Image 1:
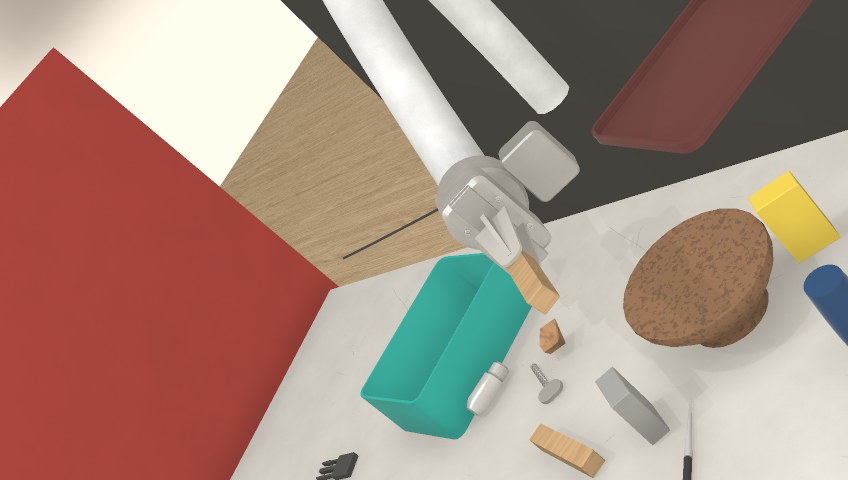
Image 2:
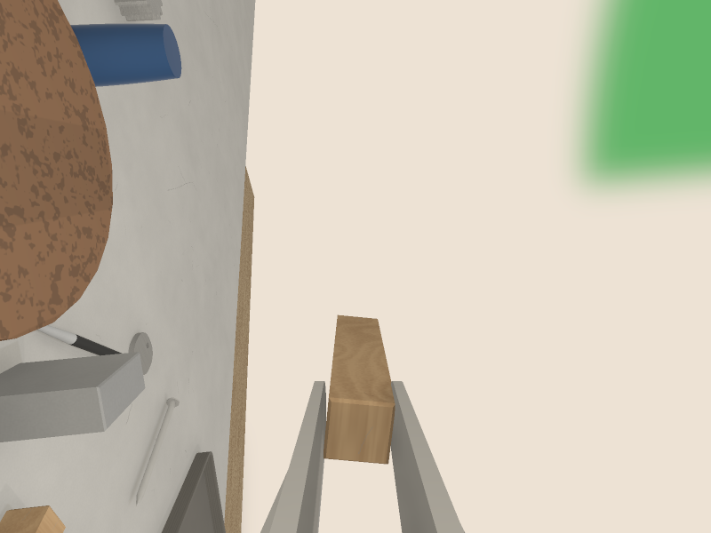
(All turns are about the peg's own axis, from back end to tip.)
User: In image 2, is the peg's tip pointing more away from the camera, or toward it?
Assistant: away
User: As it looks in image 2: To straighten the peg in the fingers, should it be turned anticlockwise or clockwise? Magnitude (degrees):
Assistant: 6° anticlockwise
